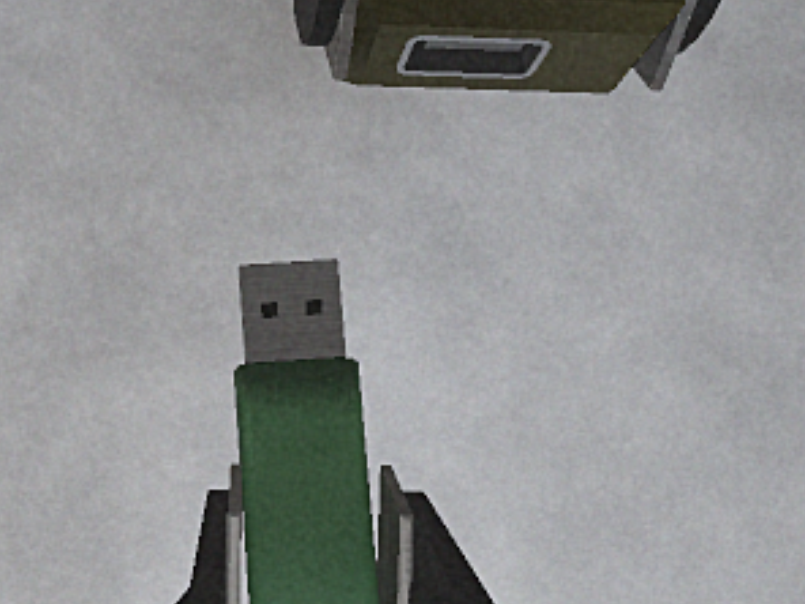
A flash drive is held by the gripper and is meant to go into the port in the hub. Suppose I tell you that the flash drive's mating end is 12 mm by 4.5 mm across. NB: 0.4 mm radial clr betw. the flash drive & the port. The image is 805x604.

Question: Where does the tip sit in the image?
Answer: x=287, y=265

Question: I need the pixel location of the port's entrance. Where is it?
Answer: x=472, y=57

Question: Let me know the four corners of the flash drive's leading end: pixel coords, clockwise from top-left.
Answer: x=238, y=264, x=338, y=258, x=334, y=265, x=238, y=271

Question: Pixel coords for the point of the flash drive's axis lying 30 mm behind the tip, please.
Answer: x=306, y=517

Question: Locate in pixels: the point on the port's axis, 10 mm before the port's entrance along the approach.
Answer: x=483, y=148

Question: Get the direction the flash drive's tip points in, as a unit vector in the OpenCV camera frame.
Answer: [-0.07, -0.98, 0.16]

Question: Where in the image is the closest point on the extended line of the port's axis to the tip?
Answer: x=483, y=152

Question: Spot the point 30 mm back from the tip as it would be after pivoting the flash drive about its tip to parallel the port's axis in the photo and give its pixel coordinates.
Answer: x=296, y=516

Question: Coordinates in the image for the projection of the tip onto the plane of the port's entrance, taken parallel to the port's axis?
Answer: x=284, y=187

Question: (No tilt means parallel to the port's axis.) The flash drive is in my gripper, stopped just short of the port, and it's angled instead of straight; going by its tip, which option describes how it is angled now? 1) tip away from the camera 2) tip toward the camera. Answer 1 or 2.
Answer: 2

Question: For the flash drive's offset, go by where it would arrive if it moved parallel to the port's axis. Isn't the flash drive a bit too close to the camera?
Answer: No

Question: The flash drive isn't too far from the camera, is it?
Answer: Yes, it is.

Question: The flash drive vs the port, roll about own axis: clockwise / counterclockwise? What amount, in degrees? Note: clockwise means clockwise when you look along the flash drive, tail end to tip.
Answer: Counterclockwise, 5°

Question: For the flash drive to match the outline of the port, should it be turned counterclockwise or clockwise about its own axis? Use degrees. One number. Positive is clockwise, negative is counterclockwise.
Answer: 5

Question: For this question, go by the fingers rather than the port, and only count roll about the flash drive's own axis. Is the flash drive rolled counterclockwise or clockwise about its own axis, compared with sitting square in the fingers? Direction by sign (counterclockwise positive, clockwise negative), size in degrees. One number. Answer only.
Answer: -1
